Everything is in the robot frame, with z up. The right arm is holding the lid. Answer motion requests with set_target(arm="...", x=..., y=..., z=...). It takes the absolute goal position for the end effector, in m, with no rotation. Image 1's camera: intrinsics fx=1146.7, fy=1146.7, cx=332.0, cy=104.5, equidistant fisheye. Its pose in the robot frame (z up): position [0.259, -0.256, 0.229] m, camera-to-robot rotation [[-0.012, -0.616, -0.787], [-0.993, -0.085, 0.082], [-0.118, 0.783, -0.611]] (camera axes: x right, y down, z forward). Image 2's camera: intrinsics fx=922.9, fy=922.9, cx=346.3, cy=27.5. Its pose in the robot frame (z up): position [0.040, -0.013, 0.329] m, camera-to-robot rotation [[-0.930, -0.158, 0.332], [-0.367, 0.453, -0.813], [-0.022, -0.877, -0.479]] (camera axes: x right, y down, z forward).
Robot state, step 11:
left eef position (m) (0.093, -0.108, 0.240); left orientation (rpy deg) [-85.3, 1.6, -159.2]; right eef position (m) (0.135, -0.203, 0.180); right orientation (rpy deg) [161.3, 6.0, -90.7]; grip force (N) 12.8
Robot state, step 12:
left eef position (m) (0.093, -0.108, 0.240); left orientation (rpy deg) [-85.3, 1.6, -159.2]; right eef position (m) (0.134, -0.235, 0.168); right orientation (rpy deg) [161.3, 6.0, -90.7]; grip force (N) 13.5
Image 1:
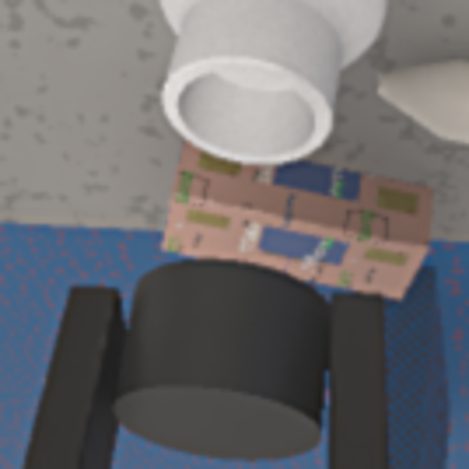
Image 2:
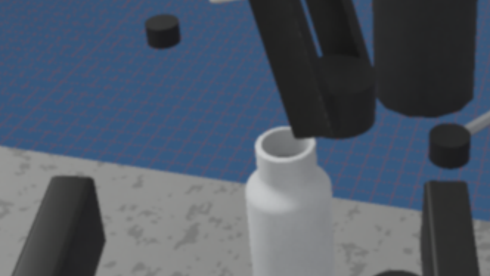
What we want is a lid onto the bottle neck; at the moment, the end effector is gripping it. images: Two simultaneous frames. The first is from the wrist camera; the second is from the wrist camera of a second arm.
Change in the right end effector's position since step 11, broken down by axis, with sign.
(-0.001, -0.032, -0.012)
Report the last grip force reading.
13.5 N
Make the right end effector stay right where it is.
set_target(arm="right", x=0.134, y=-0.235, z=0.168)
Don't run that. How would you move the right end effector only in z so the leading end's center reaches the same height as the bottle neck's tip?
set_target(arm="right", x=0.134, y=-0.235, z=0.153)
